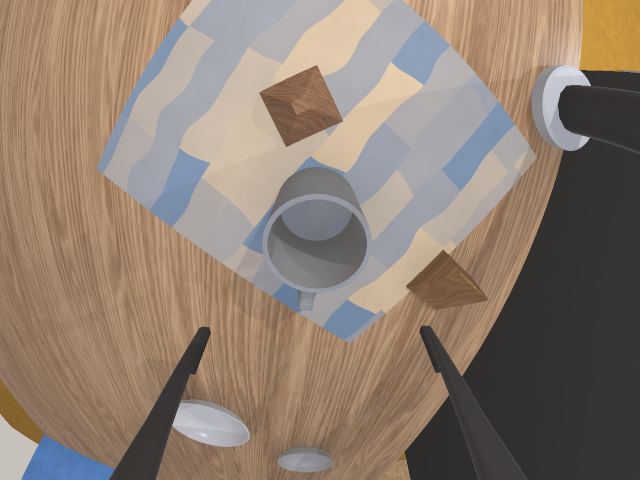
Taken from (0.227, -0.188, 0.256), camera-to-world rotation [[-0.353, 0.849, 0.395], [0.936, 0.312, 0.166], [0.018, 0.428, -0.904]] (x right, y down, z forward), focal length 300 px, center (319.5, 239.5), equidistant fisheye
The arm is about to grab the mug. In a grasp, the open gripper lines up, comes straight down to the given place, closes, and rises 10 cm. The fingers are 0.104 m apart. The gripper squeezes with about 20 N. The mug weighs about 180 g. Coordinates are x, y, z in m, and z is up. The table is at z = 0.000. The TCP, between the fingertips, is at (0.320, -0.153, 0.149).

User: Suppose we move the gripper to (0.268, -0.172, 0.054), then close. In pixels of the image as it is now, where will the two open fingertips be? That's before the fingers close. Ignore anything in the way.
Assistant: (240, 173) and (390, 173)

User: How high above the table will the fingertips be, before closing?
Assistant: 0.054 m

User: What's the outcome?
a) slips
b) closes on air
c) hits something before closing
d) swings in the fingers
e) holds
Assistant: b
